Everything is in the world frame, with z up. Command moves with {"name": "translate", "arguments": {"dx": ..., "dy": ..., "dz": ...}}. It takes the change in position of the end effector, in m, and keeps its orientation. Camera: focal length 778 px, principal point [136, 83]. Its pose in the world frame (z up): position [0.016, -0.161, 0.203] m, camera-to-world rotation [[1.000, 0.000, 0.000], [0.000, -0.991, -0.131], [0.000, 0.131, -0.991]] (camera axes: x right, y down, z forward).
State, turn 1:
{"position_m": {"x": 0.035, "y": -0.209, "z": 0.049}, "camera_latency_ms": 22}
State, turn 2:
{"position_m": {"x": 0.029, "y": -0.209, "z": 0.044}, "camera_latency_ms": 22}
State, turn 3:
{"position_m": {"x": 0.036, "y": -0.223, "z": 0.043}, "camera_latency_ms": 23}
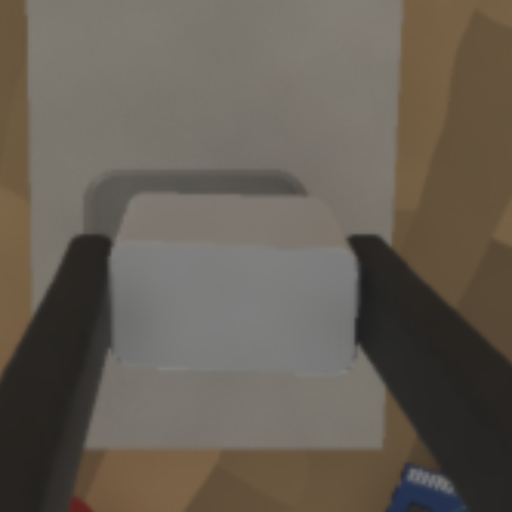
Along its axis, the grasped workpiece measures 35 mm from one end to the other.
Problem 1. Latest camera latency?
23 ms
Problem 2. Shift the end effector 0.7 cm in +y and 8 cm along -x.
{"name": "translate", "arguments": {"dx": -0.080, "dy": 0.007, "dz": 0.000}}
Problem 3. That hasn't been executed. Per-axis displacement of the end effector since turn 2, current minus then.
{"x": 0.007, "y": -0.014, "z": -0.001}
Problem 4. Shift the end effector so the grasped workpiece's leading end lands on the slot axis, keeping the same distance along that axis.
{"name": "translate", "arguments": {"dx": -0.007, "dy": 0.000, "dz": 0.000}}
